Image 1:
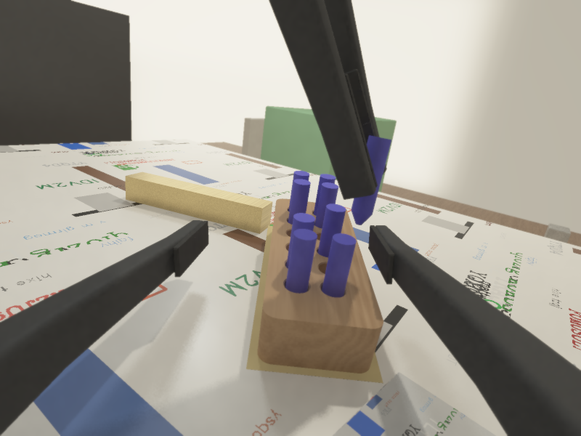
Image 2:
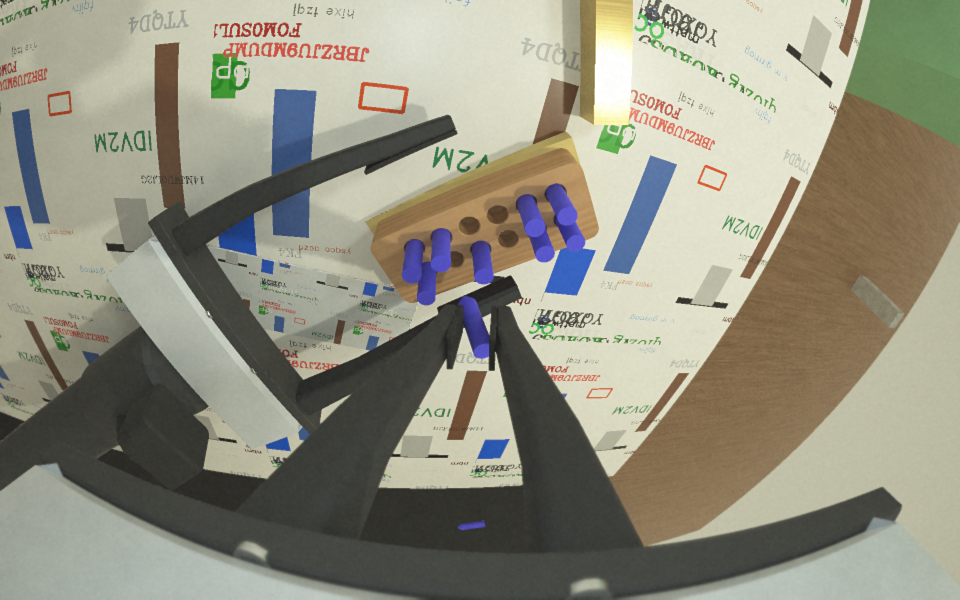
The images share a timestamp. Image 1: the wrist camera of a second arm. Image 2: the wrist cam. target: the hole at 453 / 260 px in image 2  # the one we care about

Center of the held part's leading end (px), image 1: [358, 224]
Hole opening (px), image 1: [330, 268]
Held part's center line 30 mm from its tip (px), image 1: [379, 141]
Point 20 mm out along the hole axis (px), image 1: [340, 221]
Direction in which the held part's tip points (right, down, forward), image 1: [-0.19, 0.95, 0.25]
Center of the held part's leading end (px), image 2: [464, 297]
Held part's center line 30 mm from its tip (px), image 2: [483, 348]
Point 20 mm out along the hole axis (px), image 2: [454, 288]
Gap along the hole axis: 19.1 mm
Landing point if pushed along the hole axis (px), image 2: [463, 270]
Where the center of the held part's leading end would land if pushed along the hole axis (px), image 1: [348, 268]

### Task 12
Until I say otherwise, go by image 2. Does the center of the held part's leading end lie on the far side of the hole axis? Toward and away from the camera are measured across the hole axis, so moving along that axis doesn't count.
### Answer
Yes

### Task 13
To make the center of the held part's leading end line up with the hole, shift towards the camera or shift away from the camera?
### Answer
Towards

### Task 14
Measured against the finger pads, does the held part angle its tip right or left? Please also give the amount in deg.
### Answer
Left, 17°

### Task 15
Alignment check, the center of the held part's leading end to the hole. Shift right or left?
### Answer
Left

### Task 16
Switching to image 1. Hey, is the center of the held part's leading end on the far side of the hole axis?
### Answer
Yes
